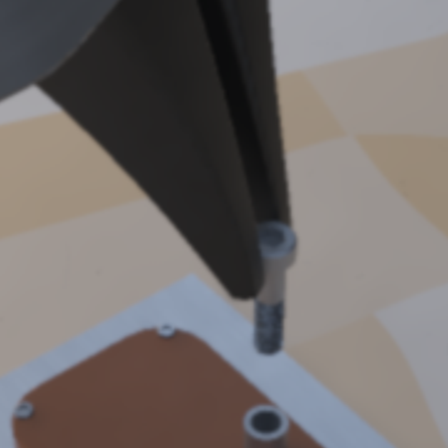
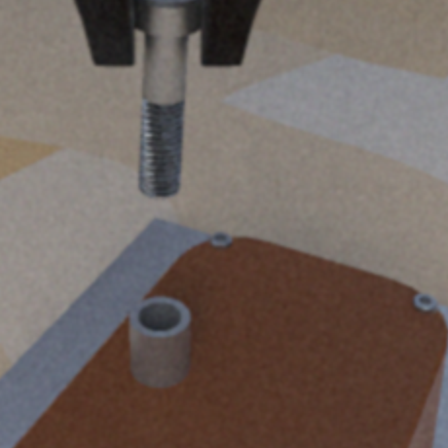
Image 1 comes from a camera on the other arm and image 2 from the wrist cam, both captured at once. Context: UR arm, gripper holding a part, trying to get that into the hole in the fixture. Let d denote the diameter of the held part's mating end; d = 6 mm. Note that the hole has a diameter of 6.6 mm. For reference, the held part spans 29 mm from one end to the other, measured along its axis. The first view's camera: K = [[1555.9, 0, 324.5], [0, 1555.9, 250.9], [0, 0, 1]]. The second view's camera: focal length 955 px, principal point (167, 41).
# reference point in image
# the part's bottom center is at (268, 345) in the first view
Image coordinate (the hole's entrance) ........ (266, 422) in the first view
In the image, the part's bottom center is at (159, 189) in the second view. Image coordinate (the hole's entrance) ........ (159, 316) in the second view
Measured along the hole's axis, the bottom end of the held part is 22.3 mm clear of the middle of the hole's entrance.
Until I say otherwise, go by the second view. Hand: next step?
Swing the part's tail end 3 deg left, pivoting on its bottom. Then slide it straight in.
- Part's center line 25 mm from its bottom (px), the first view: (271, 254)
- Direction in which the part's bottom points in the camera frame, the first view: [-0.05, 0.71, 0.71]
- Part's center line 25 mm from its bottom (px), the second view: (167, 22)
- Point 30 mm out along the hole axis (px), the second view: (159, 140)
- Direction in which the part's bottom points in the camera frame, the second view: [-0.04, 0.93, 0.38]
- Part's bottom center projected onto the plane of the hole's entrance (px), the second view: (159, 316)
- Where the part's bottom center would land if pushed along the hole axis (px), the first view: (266, 422)
